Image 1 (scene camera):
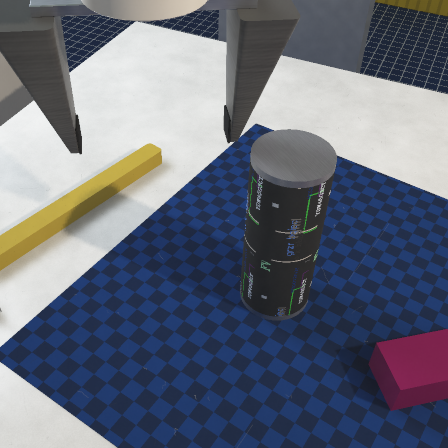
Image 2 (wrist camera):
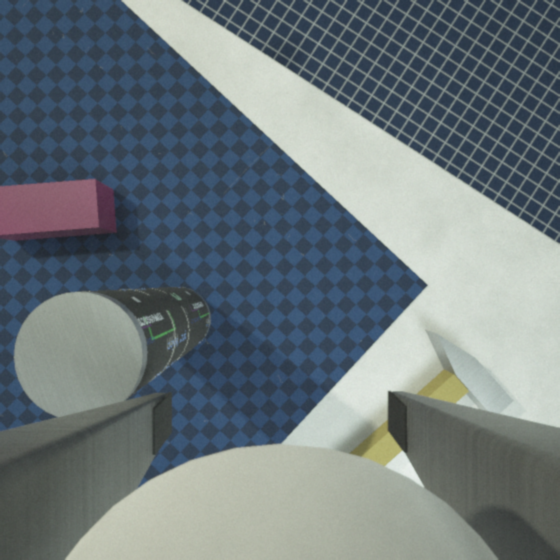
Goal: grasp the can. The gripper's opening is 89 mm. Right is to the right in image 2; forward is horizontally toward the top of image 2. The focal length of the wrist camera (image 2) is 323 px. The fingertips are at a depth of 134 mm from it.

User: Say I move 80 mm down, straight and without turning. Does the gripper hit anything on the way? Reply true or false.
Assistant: true

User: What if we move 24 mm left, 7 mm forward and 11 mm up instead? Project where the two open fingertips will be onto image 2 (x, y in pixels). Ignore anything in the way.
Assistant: (100, 403) and (334, 401)

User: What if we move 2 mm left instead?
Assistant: (166, 412) and (381, 410)
